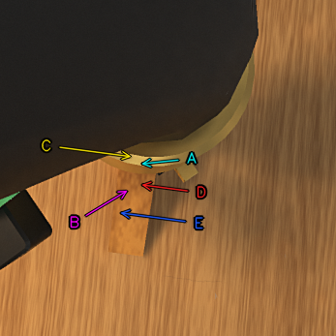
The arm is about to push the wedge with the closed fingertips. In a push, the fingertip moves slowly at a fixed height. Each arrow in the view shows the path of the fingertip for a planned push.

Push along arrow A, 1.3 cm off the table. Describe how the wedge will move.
It slides, and turns counterclockwise by about 25° (seen from above).
